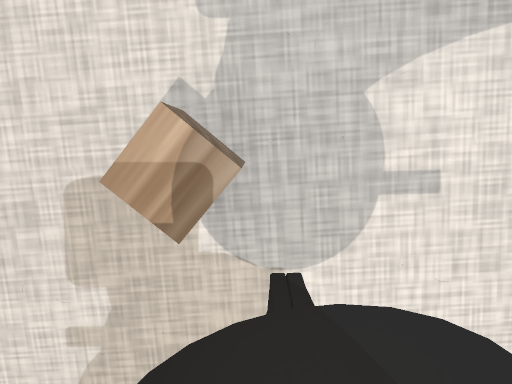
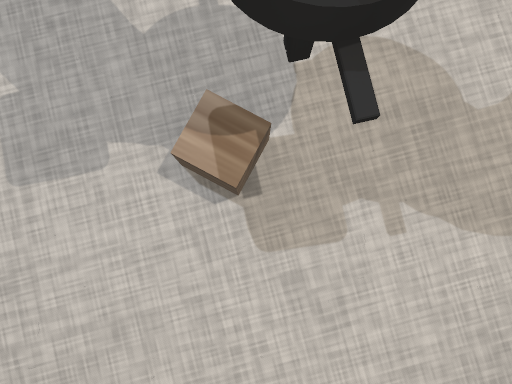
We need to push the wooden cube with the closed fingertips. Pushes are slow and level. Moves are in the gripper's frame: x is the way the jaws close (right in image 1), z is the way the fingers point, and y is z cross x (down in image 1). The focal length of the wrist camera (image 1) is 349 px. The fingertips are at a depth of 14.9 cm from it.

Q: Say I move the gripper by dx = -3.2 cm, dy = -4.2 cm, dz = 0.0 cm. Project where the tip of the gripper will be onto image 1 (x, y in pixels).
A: [205, 191]

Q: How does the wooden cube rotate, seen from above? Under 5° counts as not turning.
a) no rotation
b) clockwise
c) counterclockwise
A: a
